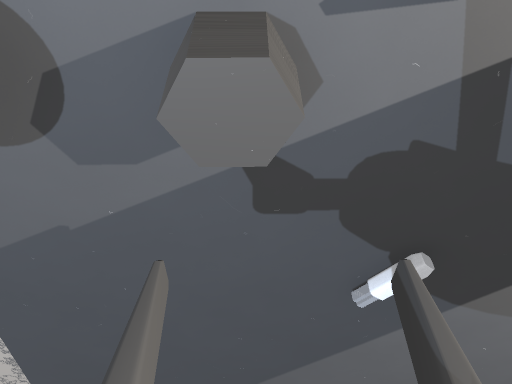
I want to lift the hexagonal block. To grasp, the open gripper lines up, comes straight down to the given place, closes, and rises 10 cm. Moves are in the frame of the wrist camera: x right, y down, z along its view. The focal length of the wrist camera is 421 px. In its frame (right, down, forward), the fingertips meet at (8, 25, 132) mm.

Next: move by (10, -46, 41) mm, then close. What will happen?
A finger hits the hexagonal block on the way in.

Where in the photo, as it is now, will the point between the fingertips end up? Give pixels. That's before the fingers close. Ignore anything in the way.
(300, 139)

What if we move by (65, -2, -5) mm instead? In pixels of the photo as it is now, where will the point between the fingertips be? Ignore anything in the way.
(498, 268)

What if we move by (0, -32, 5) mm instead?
(280, 169)

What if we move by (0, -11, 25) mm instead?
(277, 228)

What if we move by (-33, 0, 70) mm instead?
(204, 243)
